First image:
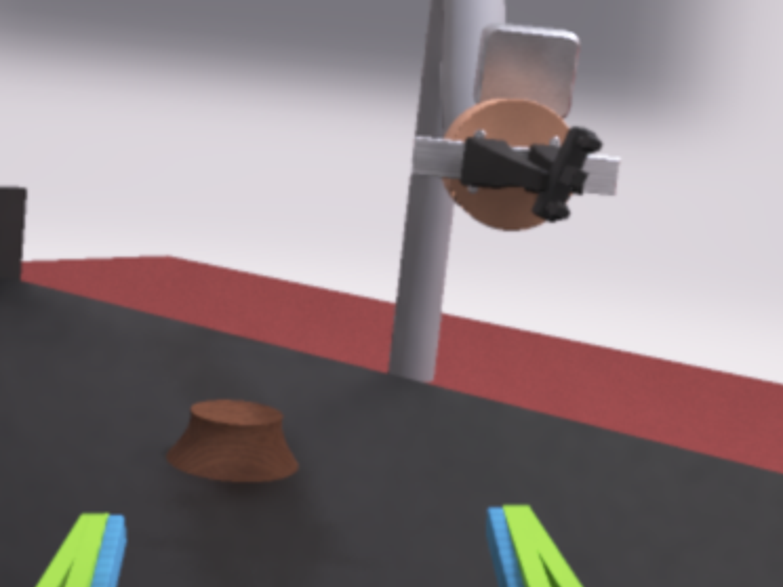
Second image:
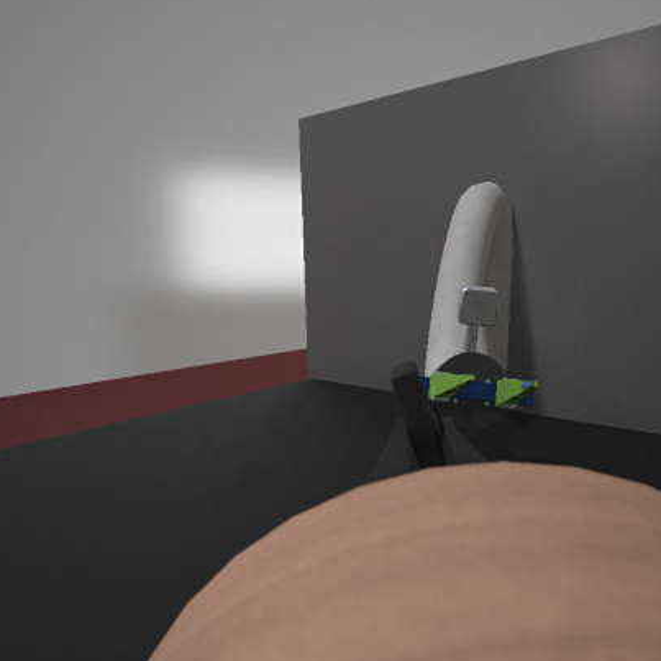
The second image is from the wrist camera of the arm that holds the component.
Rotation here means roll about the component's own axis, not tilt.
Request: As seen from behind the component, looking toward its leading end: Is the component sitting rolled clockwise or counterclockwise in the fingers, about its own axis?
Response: counterclockwise
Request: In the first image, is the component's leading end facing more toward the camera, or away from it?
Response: toward
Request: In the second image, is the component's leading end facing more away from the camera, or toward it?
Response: away
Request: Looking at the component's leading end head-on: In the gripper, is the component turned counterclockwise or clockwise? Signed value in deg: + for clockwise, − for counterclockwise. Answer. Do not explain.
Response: 18
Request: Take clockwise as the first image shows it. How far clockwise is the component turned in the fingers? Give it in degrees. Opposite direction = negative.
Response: 18
